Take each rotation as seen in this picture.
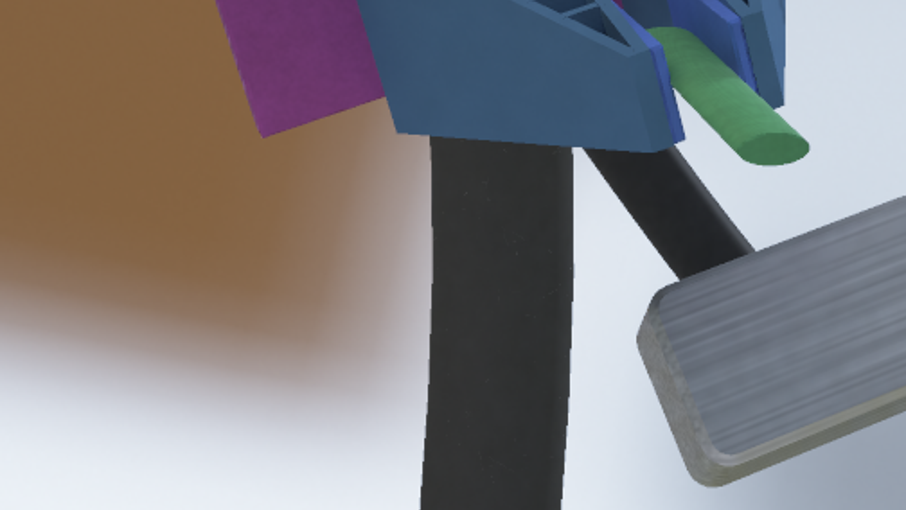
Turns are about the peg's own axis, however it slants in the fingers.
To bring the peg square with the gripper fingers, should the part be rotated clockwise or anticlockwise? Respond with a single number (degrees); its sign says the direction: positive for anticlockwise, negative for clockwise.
+18

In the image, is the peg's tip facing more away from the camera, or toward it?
Toward

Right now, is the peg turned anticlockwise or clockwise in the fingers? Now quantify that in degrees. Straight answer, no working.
Clockwise, 18°
